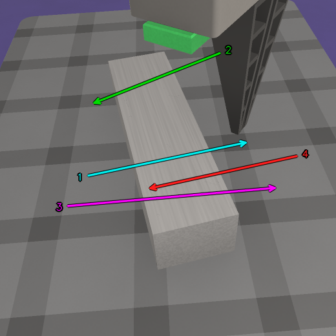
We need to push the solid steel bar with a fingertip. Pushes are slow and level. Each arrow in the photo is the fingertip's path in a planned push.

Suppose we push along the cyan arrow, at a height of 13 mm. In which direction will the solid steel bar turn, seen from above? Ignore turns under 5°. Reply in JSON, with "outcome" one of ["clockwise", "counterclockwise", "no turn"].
{"outcome": "counterclockwise"}
